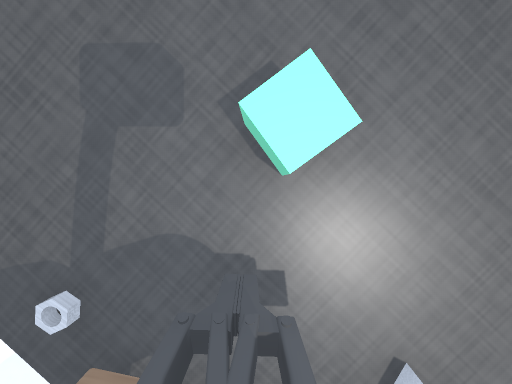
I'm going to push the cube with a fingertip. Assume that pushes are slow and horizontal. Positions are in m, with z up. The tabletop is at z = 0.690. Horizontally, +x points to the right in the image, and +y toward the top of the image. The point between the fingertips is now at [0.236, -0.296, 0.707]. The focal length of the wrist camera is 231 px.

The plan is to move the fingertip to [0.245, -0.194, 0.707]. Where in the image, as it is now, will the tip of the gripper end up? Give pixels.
[257, 95]

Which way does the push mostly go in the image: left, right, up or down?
up

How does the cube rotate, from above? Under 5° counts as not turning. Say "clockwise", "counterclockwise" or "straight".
clockwise
